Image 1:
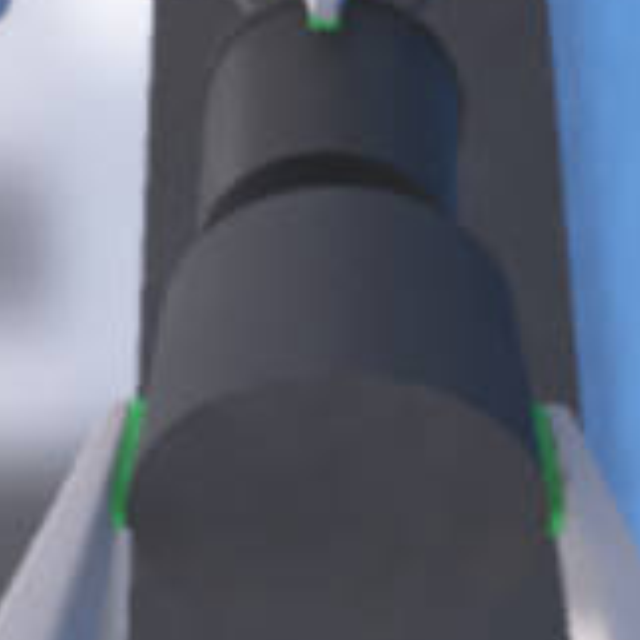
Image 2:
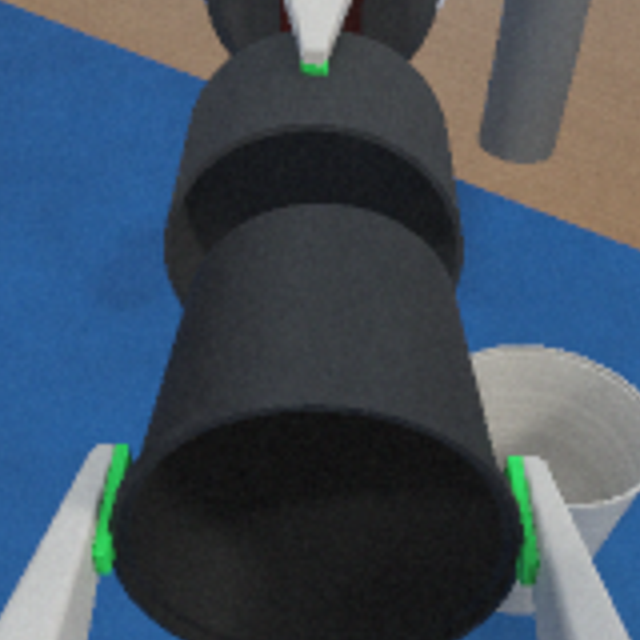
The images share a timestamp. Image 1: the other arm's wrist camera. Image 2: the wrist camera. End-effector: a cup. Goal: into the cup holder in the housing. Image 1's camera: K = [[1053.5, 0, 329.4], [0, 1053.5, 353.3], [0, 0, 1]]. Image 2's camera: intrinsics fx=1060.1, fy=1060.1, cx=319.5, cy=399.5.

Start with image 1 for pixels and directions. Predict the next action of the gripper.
It's lined up and straight, so push it straight in.
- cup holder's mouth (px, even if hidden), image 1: [339, 334]
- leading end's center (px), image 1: [328, 264]
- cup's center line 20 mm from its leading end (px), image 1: [329, 196]
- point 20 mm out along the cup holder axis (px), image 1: [340, 253]
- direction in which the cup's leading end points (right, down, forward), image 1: [-0.02, 0.67, -0.74]
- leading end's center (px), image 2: [322, 319]
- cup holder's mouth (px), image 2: [313, 260]
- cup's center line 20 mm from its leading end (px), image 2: [319, 404]
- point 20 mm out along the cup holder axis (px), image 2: [310, 331]
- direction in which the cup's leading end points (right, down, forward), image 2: [0.02, -0.67, 0.74]
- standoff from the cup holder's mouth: 1.9 cm
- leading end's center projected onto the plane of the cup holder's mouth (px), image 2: [324, 250]
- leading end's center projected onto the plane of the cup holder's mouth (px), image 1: [325, 343]
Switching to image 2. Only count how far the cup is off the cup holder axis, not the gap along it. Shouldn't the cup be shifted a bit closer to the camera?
No
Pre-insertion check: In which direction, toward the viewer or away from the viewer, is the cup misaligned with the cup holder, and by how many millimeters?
Toward the viewer, 2 mm
